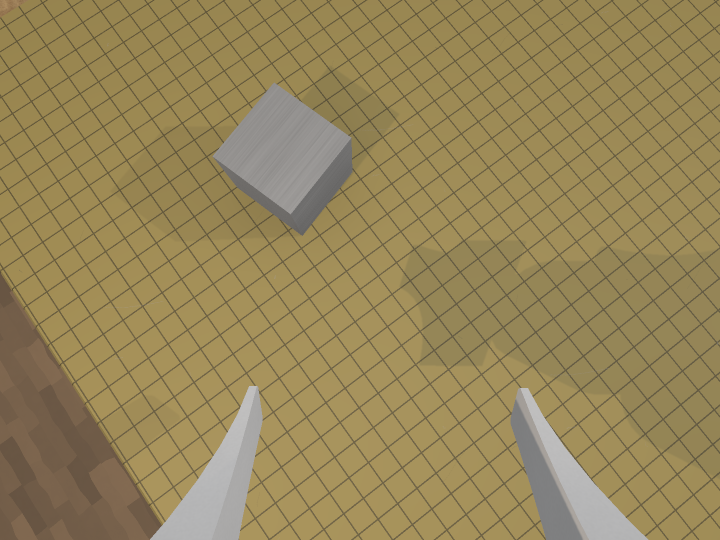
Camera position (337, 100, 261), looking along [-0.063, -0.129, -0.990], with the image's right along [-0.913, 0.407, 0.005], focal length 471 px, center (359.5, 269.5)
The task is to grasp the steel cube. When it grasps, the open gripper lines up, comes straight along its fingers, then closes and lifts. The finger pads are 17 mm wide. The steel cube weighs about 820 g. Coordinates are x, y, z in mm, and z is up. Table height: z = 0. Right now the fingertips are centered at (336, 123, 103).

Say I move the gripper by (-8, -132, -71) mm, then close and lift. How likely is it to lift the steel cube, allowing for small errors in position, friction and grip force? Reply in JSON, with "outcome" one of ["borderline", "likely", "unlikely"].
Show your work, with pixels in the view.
Open fingertips: (206, 135) and (367, 136)
Their height above the table: 32 mm
Way in: clear.
The fingers overlap it by 27 mm from their tips.
Width at the pads: 65 mm
Once gripped, the pads press on it head-on.
Weight: about 820 g
Center of mass: (289, 165)
The pads can hold that.
Answer: {"outcome": "likely"}

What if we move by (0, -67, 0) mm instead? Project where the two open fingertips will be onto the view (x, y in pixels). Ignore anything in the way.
(186, 219) and (427, 221)

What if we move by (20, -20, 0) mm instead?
(182, 371) and (434, 373)
